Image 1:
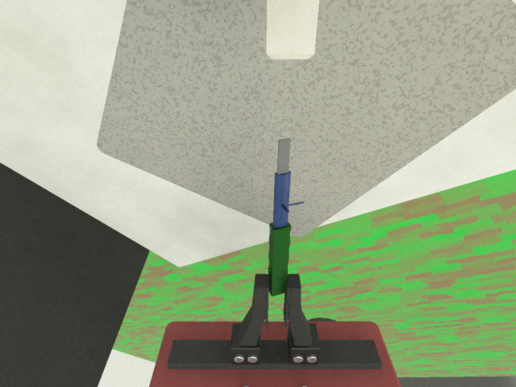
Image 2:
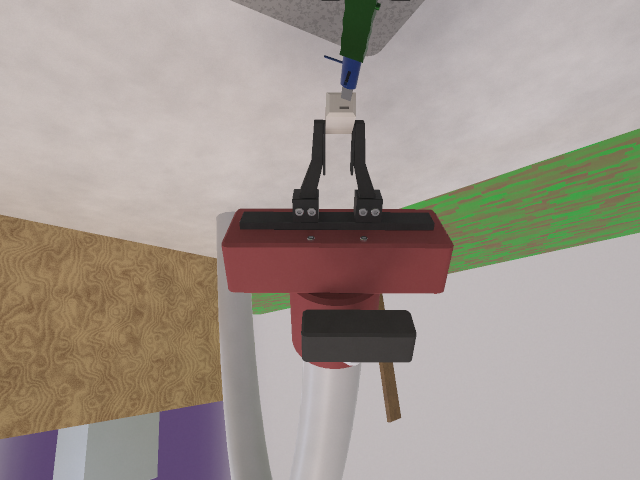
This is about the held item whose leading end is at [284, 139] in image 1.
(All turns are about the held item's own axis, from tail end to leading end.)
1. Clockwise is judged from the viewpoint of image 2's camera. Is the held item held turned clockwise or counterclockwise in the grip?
clockwise

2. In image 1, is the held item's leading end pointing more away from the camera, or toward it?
toward

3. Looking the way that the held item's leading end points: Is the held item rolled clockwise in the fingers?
yes

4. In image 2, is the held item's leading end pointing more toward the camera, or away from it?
away
